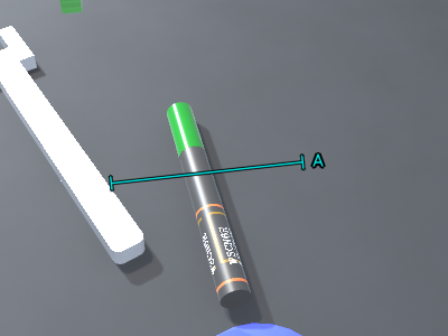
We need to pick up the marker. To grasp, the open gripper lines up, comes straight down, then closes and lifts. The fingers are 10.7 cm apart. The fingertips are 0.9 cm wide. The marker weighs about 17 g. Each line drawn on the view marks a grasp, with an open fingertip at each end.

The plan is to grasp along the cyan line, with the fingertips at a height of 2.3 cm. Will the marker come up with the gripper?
No
